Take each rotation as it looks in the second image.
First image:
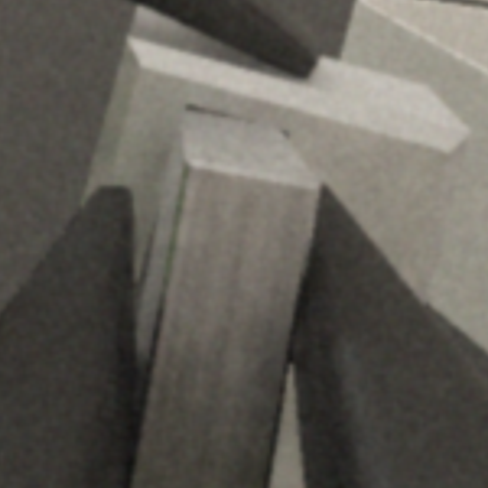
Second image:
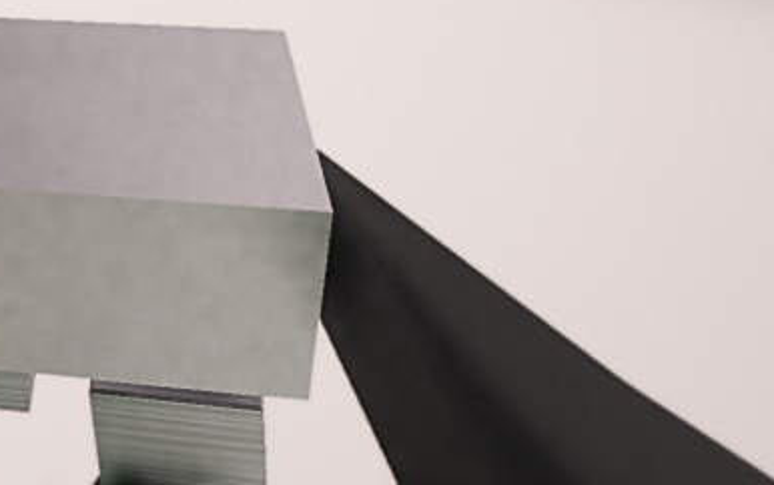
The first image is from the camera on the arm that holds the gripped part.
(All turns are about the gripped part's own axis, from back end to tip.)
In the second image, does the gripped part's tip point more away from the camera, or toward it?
Toward
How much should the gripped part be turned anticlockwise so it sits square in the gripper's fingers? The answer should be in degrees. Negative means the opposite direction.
-11
